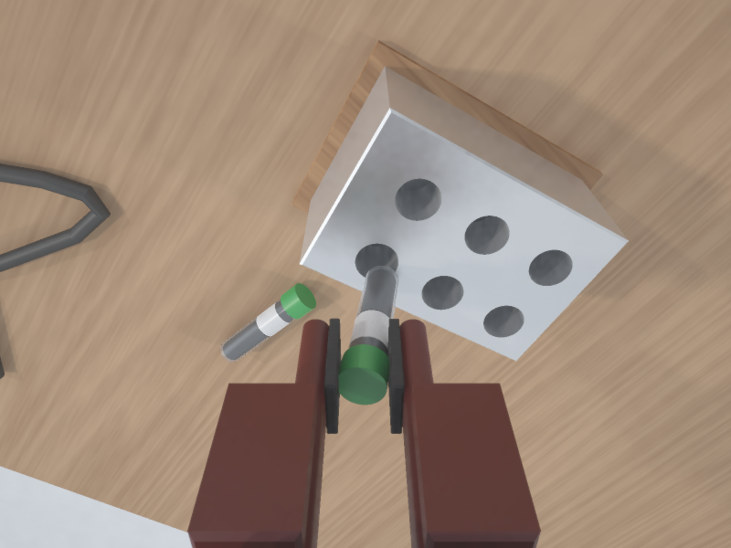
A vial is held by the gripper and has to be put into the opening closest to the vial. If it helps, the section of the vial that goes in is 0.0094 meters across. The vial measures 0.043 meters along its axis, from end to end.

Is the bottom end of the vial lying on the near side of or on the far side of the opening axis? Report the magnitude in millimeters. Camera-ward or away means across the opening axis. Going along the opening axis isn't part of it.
5.0 mm to the far side

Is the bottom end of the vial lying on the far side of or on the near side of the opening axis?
Far side

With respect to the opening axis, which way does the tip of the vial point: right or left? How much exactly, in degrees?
8 deg right

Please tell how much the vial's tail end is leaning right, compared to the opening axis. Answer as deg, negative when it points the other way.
-8

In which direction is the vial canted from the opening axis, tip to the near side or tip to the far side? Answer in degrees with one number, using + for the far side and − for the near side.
1

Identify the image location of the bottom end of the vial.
[382, 278]

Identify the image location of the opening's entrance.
[376, 262]

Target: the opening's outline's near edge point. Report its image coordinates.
[376, 243]

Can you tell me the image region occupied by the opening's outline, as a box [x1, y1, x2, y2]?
[355, 243, 398, 280]

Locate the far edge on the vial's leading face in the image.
[382, 290]

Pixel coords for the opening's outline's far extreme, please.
[377, 280]

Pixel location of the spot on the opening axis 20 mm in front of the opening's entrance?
[378, 305]

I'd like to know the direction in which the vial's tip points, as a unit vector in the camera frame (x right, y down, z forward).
[0.13, -0.55, 0.83]

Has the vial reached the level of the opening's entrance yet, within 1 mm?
Yes

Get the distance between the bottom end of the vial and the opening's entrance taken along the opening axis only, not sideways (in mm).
0.7

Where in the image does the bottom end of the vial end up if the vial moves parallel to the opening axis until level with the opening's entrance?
[382, 276]

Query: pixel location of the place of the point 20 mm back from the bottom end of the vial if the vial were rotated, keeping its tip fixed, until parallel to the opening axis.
[384, 322]
